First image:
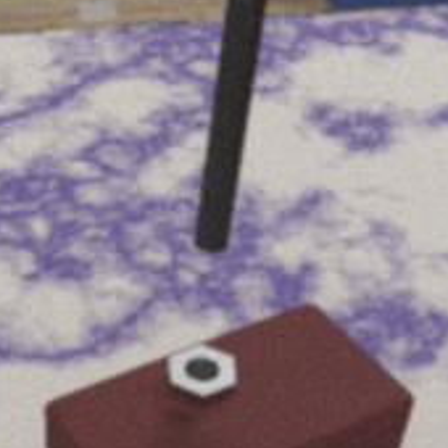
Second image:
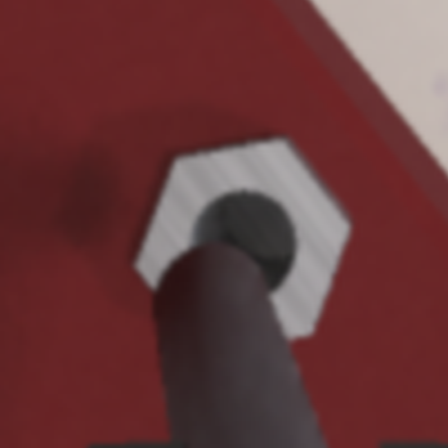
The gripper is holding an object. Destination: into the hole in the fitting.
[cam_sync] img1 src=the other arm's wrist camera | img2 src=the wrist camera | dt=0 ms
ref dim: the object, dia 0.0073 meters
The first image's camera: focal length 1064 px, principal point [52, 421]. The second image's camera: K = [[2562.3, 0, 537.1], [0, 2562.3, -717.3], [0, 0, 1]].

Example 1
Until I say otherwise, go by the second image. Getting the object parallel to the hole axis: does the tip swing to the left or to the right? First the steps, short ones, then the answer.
Tip at [210, 303]
30 mm back along its center line: [238, 415]
If it were straight, that would be at [138, 398]
The difference has a component of 99.7 px to the right
At about 19.27 px/mm, that's 99.7 / 19.27 = 5.2 mm
Its tail end leans asin(5.2 / 30) = 10° that way, so its tip points to the left
Answer: Right

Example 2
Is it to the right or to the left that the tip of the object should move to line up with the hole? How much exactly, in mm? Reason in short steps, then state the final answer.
Tip at [210, 303], hole at [243, 246]
Gap along the axis ≈ 33.1 mm
Pushed straight in, it lands at [264, 231]
Its miss has a component of 21.2 px to the right
Scale that way ≈ 13.19 px/mm
Offset = 21.2 / 13.19 = 1.6 mm
Answer: Left, 1.6 mm

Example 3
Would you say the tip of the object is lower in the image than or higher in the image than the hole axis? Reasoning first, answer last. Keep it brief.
Tip at [210, 303], hole at [243, 246]
Gap along the axis ≈ 33.1 mm
Pushed straight in, it lands at [264, 231]
Its miss has a component of 15.2 px toward the top of the picture
Scale that way ≈ 13.96 px/mm
Offset = 15.2 / 13.96 = 1.1 mm
Answer: Higher

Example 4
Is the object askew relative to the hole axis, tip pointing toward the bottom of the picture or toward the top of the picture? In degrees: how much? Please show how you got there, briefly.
Tip at [210, 303]
30 mm back along its center line: [238, 415]
If it were straight, that would be at [138, 398]
The difference has a component of 18.4 px toward the bottom of the picture
At about 20.68 px/mm, that's 18.4 / 20.68 = 0.9 mm
Its tail end leans asin(0.9 / 30) = 2° that way, so its tip points toward the top of the picture
Answer: Up, 2°
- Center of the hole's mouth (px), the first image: [202, 369]
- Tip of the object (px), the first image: [210, 244]
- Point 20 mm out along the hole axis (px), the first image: [209, 300]
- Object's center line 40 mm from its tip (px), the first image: [240, 44]
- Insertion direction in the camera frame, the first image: [0.02, 0.69, 0.72]
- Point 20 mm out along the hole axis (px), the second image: [210, 288]
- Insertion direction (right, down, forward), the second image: [0.00, 0.22, 0.97]
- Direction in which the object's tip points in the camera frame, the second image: [-0.17, 0.19, 0.97]
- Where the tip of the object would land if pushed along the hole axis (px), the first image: [198, 363]

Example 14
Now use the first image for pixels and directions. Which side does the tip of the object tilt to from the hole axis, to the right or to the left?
Left
